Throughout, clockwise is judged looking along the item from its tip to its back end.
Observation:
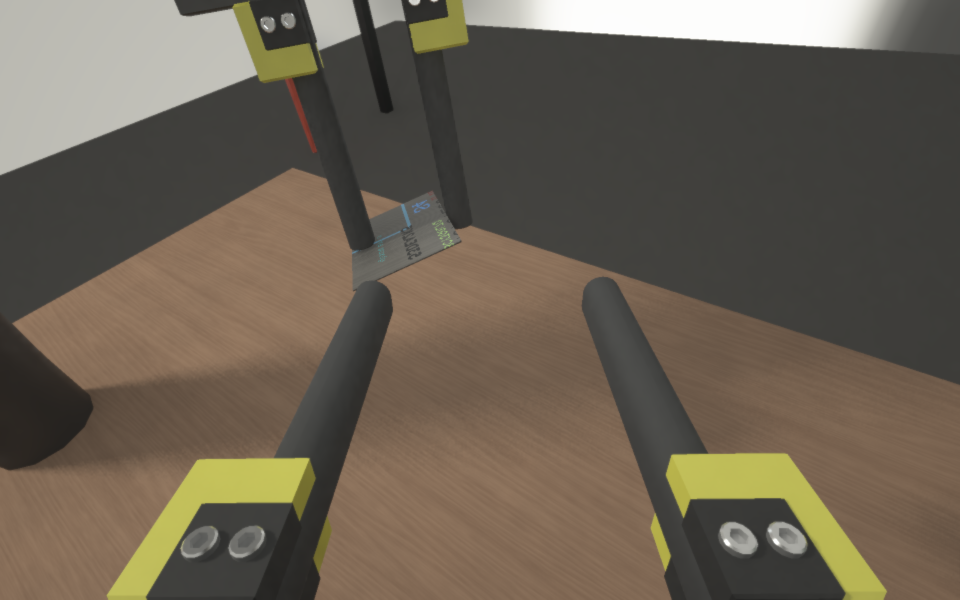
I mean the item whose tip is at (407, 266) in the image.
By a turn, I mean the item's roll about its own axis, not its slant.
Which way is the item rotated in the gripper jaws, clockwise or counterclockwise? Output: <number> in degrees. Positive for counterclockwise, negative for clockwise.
11
